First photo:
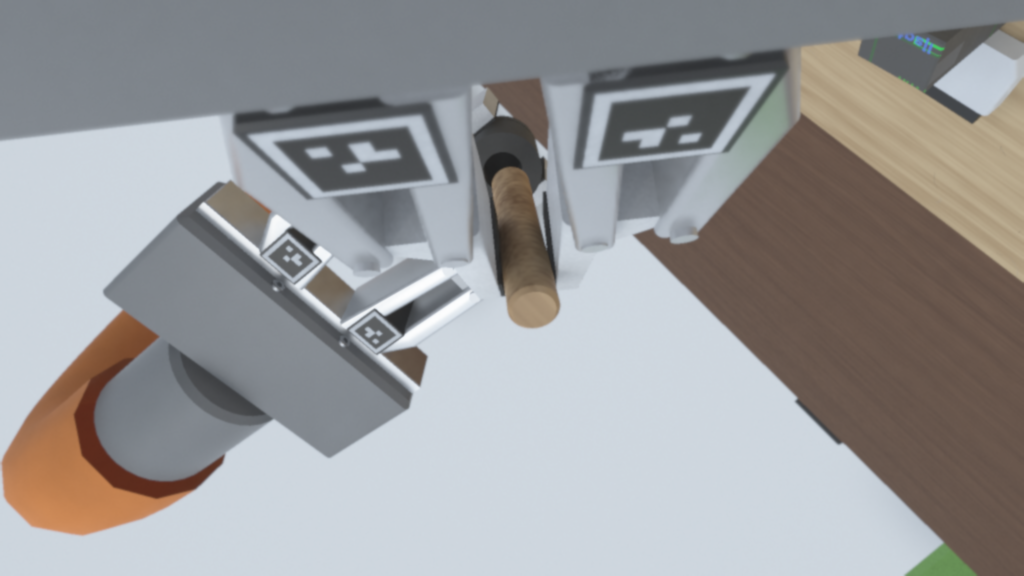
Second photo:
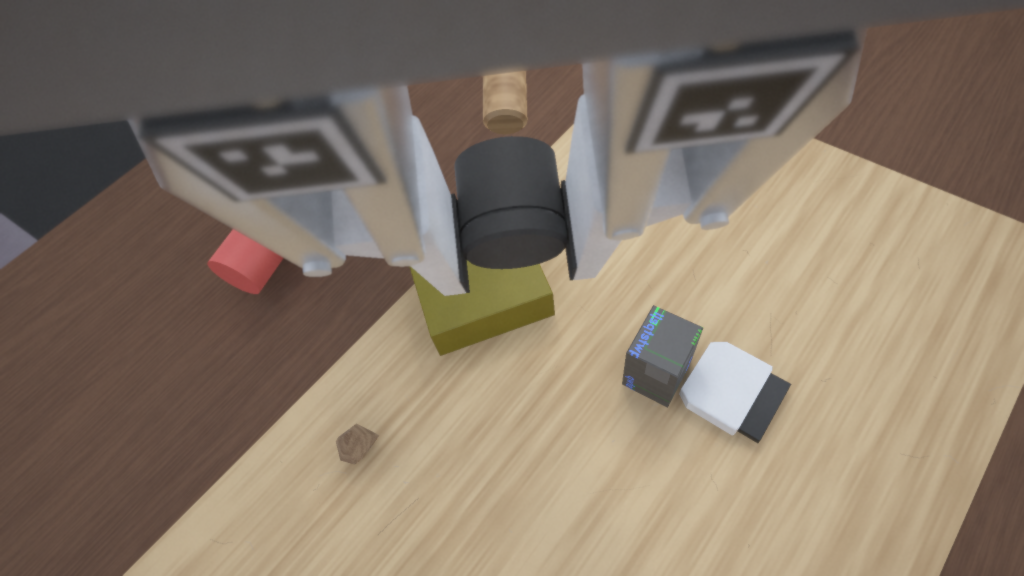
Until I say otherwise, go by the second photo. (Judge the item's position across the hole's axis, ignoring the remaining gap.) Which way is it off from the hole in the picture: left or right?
Right
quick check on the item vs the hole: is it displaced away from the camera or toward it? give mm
away from the camera, 1.7 mm
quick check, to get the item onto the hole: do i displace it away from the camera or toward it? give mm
toward the camera, 1.7 mm
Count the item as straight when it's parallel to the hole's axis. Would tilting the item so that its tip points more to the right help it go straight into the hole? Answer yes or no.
yes
